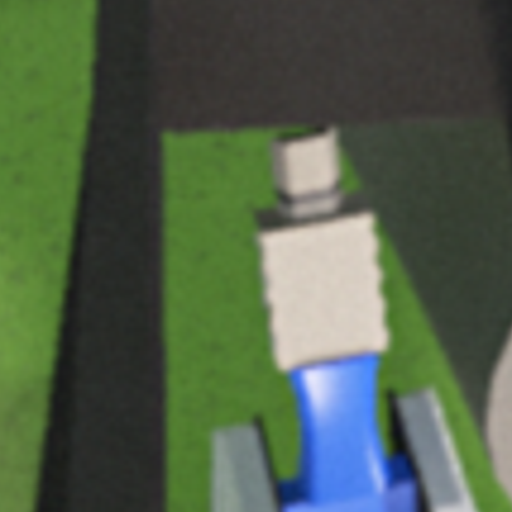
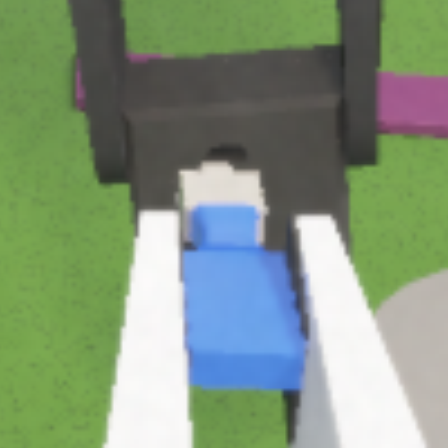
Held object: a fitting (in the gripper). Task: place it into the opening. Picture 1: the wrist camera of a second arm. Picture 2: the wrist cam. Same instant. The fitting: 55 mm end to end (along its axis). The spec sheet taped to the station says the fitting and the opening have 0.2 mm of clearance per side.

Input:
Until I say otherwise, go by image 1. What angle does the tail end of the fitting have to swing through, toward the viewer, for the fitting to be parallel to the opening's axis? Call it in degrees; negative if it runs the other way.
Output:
-7

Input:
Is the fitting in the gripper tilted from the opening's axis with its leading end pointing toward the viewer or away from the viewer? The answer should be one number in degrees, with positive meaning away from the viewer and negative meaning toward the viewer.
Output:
7

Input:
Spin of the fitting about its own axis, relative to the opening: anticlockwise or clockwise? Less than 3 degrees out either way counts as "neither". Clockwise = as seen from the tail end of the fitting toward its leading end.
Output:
clockwise

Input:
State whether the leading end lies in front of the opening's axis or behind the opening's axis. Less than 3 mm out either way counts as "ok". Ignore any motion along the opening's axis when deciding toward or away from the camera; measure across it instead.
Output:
ok

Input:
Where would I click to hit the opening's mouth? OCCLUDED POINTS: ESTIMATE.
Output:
(318,89)

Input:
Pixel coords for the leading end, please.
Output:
(303,136)

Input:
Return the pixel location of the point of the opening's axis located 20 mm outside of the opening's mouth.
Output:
(324,303)

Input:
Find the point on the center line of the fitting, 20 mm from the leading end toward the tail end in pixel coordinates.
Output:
(330,364)

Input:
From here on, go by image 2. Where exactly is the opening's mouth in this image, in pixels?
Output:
(226,154)

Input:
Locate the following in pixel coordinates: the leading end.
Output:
(215,170)

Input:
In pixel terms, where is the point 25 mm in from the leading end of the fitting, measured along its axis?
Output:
(227,247)

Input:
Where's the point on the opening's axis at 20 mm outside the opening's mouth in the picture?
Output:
(224,234)

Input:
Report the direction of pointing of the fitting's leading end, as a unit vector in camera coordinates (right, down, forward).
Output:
[0.05, -0.41, 0.91]

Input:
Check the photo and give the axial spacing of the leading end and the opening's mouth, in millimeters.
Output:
4.1

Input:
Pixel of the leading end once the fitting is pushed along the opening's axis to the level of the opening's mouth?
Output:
(215,154)

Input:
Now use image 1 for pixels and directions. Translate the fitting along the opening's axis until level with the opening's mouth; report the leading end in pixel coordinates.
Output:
(301,90)

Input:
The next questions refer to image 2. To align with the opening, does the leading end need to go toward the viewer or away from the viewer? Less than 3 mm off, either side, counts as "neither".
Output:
neither
